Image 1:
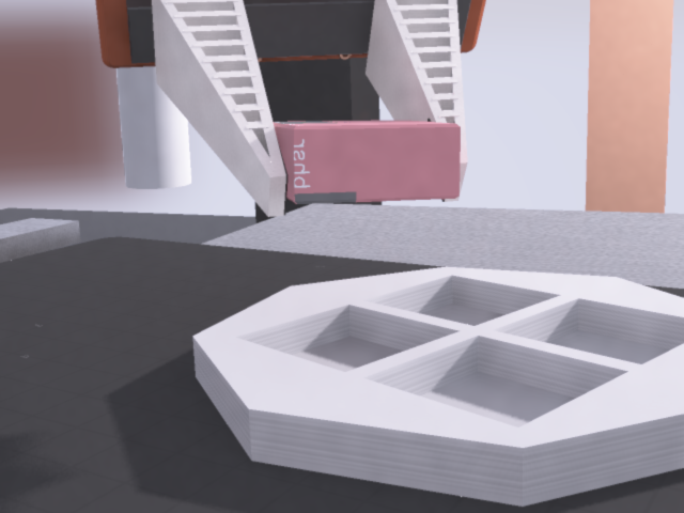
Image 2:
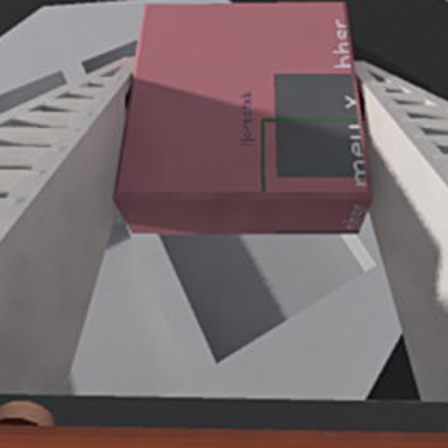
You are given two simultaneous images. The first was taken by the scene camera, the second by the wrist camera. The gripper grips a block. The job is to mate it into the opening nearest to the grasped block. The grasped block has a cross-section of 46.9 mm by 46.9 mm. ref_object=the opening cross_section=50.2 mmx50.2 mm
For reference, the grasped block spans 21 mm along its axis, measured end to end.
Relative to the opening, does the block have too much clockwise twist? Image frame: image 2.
Yes.
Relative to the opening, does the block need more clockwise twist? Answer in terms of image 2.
No.
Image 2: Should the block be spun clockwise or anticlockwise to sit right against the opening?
anticlockwise
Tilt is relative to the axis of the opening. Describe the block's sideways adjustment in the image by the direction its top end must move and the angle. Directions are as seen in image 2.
Right, 2°
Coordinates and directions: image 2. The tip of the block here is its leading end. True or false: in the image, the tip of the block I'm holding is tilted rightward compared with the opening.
True
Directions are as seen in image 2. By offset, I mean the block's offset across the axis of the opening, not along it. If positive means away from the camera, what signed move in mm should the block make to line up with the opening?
-5.7 mm
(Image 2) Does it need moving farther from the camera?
No.
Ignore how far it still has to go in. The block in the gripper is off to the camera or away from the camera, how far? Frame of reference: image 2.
Away from the camera, 5.7 mm.
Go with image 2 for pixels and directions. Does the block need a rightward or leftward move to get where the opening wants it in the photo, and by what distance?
Rightward, 3.1 mm
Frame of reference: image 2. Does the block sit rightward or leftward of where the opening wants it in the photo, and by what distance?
Leftward, 3.1 mm
